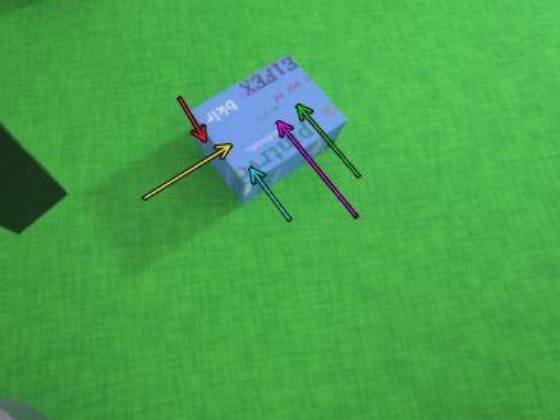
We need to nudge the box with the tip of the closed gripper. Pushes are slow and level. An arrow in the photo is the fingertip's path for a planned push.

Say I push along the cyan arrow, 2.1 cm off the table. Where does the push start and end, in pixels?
From (289, 219) to (251, 169)

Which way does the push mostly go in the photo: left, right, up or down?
up

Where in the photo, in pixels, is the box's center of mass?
(265, 129)

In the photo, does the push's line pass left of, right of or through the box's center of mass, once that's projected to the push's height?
Left of it

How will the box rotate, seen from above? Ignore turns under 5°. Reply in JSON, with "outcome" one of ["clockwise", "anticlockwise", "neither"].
{"outcome": "clockwise"}
